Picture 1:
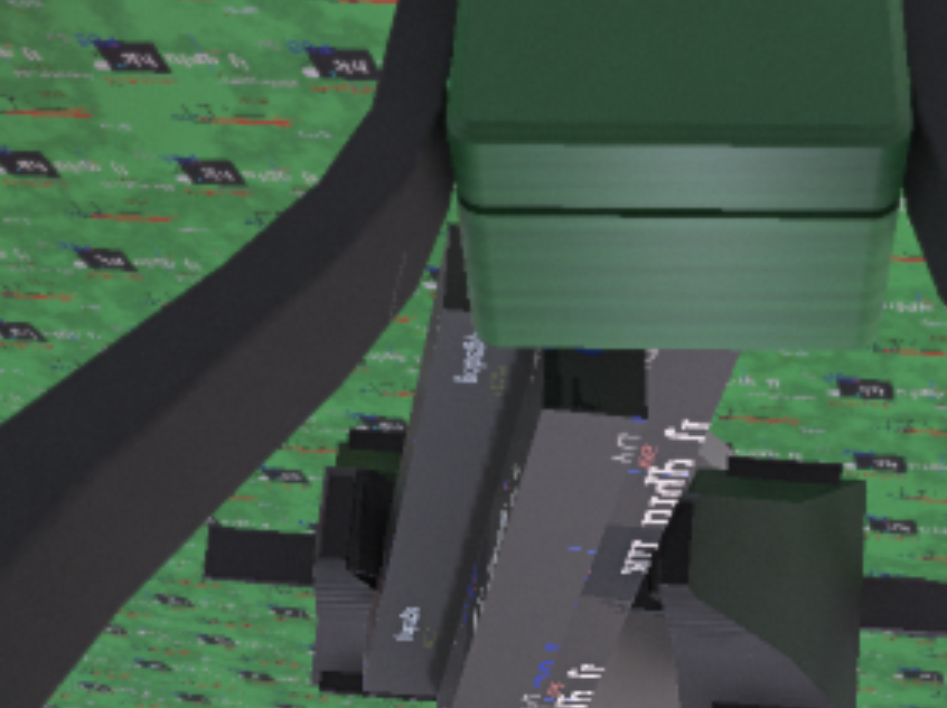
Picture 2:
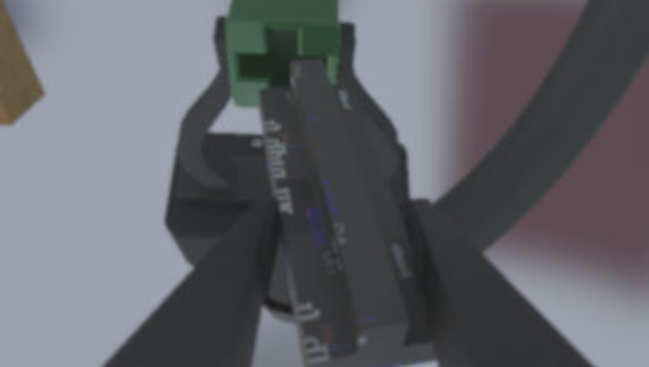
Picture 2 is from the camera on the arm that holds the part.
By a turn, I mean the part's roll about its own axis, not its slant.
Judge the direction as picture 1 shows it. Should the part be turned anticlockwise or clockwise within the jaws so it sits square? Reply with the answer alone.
Clockwise
